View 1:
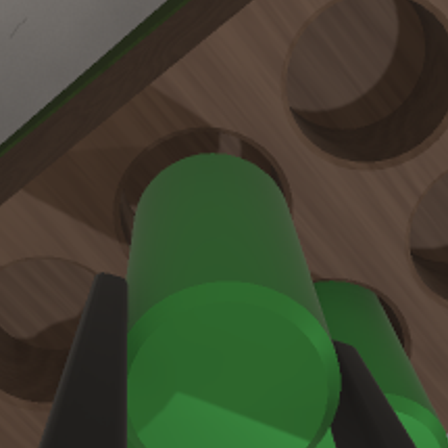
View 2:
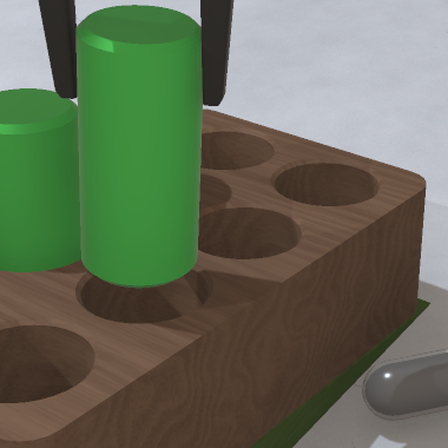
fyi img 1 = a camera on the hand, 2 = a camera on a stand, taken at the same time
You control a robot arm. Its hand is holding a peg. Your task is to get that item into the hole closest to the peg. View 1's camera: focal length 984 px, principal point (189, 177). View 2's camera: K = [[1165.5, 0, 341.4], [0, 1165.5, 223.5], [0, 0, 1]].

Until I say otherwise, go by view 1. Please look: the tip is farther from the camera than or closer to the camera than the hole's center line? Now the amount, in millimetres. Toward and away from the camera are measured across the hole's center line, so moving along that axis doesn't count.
Closer, 0.7 mm
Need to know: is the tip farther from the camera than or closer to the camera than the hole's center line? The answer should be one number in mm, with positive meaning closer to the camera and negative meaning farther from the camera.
0.7
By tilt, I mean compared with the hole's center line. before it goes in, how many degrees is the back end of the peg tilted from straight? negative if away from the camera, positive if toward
+3.2°
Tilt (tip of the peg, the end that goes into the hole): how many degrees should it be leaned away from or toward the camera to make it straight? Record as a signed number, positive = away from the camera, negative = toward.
-3.2°
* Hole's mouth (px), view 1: (203, 213)
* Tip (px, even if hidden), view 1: (212, 225)
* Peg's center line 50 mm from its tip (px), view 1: (222, 338)
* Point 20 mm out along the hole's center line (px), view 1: (210, 253)
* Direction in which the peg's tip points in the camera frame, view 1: [-0.01, -0.29, 0.96]
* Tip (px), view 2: (139, 261)
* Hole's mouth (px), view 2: (145, 287)
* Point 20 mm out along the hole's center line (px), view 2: (141, 221)
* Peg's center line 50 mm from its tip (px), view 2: (140, 88)
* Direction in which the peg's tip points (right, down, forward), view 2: [-0.09, 0.87, 0.49]
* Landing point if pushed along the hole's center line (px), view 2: (141, 289)
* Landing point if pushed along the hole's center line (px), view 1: (209, 209)
